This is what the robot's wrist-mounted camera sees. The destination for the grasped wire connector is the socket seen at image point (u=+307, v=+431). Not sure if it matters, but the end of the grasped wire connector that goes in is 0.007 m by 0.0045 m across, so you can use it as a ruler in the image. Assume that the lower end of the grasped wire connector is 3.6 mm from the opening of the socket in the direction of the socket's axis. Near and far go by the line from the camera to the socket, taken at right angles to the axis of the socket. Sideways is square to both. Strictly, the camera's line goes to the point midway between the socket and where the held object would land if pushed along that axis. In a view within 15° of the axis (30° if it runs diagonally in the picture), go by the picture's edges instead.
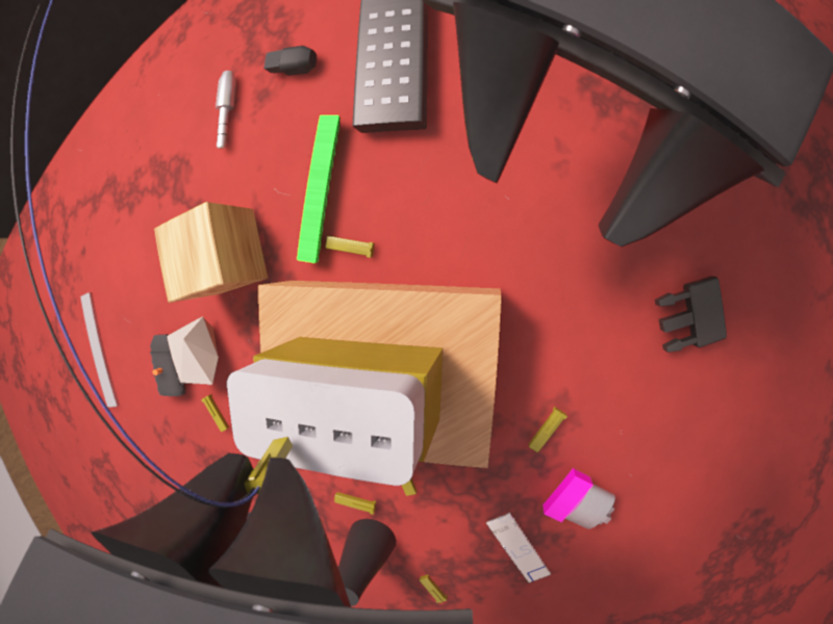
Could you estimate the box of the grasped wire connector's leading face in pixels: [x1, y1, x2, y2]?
[272, 435, 293, 449]

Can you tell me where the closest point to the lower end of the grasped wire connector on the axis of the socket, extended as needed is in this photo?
[302, 434]

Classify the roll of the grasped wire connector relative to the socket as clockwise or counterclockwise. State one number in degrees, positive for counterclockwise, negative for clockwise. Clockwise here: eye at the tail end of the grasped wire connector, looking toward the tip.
19

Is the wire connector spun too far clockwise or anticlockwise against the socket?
anticlockwise

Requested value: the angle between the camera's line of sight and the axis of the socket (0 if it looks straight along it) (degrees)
37

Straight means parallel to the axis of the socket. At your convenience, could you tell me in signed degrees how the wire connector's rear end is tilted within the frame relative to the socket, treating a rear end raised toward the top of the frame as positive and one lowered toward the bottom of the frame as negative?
-11°

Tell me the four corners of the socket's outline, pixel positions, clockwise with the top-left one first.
[297, 423], [315, 426], [316, 438], [298, 435]

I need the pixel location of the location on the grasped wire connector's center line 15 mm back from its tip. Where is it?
[270, 464]

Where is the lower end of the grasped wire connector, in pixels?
[283, 442]

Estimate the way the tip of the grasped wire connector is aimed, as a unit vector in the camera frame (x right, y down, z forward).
[0.01, -0.21, 0.98]

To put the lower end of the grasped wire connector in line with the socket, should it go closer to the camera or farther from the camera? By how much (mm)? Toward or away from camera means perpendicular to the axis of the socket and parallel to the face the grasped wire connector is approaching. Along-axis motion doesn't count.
9 mm closer

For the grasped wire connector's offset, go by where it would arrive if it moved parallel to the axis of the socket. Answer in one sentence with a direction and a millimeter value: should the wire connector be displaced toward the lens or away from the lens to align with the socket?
It should be displaced 9 mm toward the lens.

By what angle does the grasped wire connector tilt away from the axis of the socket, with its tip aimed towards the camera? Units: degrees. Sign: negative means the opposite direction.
-5

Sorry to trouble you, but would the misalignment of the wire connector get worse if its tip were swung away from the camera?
Yes

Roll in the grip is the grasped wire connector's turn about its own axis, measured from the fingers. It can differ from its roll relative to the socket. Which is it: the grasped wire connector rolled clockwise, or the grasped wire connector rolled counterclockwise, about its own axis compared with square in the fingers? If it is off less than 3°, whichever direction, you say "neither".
counterclockwise
